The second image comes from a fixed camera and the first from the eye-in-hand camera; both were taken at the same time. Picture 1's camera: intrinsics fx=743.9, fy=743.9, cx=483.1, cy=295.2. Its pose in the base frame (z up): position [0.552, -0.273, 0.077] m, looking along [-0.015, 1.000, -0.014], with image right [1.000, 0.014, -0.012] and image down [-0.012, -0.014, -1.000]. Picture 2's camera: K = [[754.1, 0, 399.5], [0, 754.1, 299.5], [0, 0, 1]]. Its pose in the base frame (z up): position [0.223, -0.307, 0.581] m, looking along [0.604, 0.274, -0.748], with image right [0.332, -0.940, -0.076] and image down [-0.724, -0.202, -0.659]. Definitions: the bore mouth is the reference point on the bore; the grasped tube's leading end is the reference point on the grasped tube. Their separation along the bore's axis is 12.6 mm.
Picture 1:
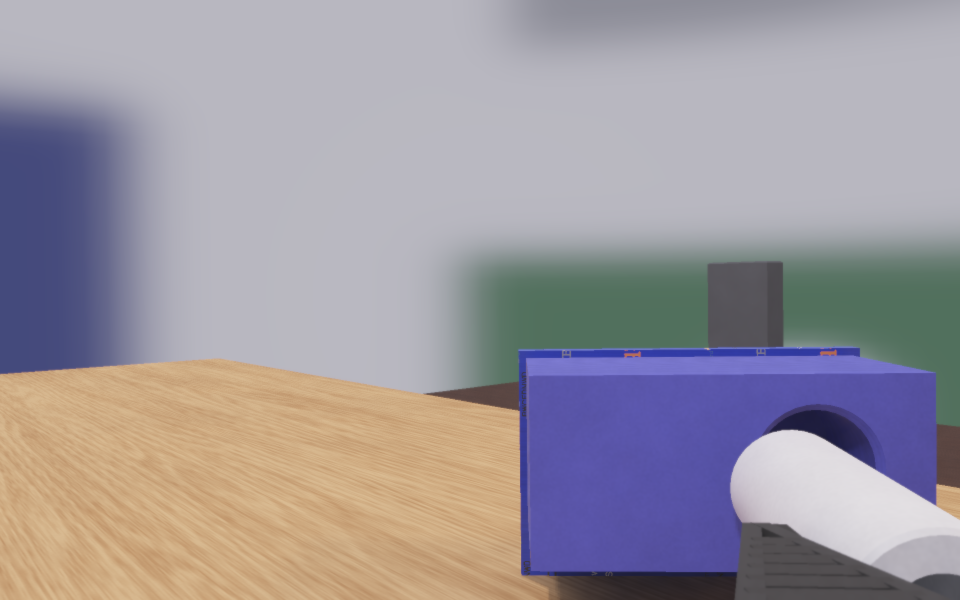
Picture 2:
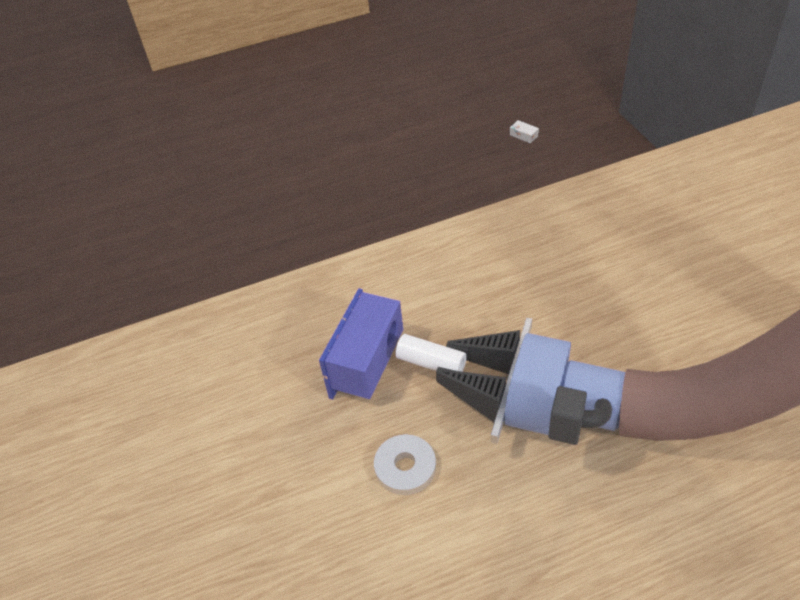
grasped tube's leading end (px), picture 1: [791, 489]
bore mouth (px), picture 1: [818, 470]
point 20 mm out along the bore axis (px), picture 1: [863, 497]
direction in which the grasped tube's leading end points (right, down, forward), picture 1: [0.11, -0.01, 0.99]
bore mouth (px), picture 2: [392, 334]
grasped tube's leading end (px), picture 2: [401, 346]
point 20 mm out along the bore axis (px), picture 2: [412, 339]
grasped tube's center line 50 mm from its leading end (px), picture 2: [452, 362]
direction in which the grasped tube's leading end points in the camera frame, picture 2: [-0.90, -0.27, 0.33]
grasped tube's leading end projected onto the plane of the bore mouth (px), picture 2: [388, 342]
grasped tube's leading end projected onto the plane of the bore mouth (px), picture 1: [769, 472]

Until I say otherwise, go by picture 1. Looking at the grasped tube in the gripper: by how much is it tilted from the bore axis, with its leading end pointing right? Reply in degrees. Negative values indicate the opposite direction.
4

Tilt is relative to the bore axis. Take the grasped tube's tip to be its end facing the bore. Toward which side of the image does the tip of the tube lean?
Right

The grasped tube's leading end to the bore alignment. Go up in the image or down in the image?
up

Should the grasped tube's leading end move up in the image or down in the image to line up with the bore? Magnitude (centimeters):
up, 0.07 cm

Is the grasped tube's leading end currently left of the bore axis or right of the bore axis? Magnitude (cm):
left, 1.03 cm

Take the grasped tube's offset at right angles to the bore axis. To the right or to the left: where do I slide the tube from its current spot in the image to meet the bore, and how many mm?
To the right, 10.3 mm

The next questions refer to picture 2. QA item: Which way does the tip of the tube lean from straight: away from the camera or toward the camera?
The tip leans 2° away from the camera.
